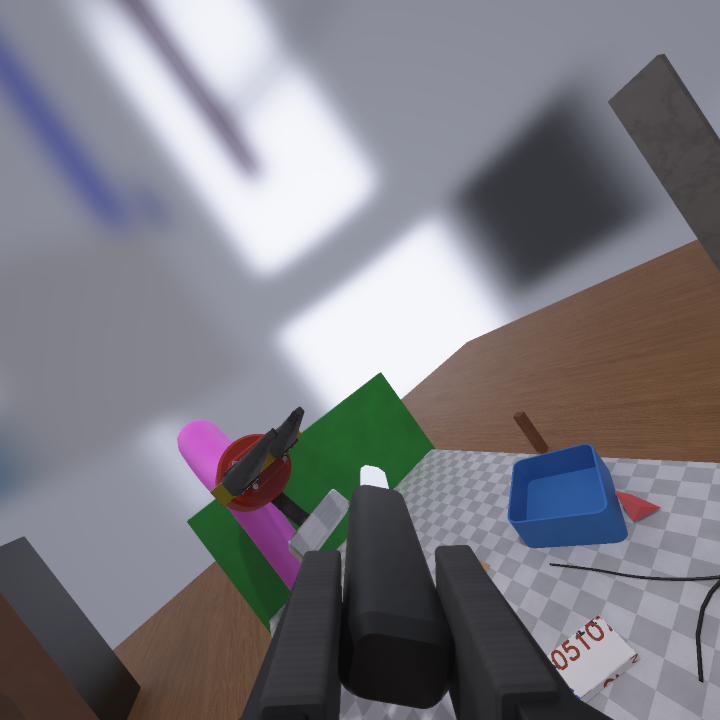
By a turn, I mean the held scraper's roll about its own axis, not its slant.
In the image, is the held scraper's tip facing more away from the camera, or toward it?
away

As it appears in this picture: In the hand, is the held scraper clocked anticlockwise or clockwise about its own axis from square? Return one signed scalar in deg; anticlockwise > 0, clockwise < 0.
-12.6
